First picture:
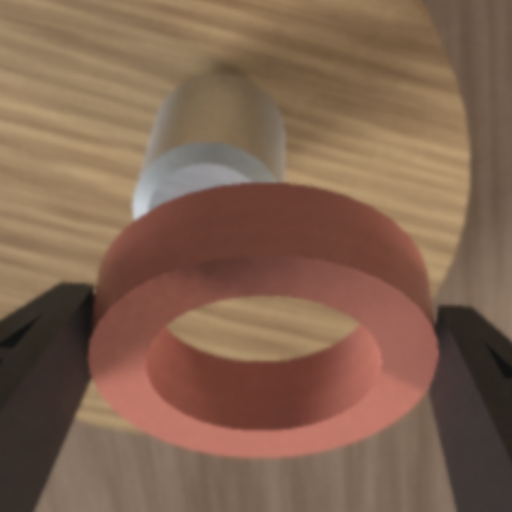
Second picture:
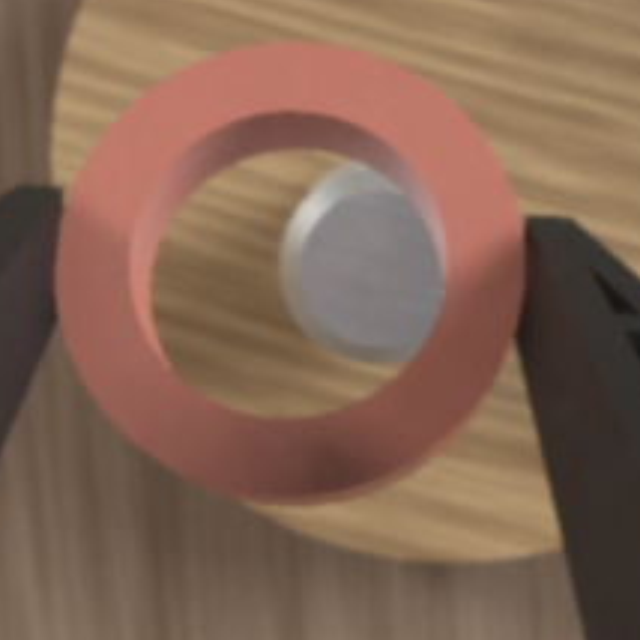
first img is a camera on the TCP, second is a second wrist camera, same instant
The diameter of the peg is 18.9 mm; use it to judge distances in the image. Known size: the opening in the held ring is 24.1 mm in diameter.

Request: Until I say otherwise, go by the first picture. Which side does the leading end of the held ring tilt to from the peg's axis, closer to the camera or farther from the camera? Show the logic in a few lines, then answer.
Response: If it were straight, the held ring would be seen about 31° from end-on
It's seen about 51° from end-on
Its back end leans 51 - 31 = 20° farther from the camera, so its leading end points closer to the camera
Answer: closer

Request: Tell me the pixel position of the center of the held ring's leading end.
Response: (262, 296)

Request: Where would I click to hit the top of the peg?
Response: (207, 219)

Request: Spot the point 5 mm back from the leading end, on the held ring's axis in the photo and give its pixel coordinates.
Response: (263, 333)

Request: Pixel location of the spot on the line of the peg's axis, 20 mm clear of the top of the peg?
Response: (196, 304)

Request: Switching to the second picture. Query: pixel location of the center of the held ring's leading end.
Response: (295, 289)

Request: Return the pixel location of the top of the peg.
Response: (379, 269)

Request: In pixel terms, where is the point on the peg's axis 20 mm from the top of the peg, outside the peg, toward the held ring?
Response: (381, 297)

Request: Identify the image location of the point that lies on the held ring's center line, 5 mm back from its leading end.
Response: (291, 274)

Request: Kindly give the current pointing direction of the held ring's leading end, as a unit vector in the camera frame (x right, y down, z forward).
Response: [0.06, 0.42, 0.90]

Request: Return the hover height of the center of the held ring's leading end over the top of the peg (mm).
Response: 17.8 mm

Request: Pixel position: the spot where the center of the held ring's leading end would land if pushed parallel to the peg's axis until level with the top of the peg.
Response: (304, 265)

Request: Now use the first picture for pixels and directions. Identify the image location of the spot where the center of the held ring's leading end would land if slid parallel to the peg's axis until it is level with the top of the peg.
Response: (264, 221)

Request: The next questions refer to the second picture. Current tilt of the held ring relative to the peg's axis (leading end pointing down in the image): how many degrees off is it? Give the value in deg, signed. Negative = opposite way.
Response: 20

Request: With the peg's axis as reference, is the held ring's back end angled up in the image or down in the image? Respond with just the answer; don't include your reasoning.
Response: up
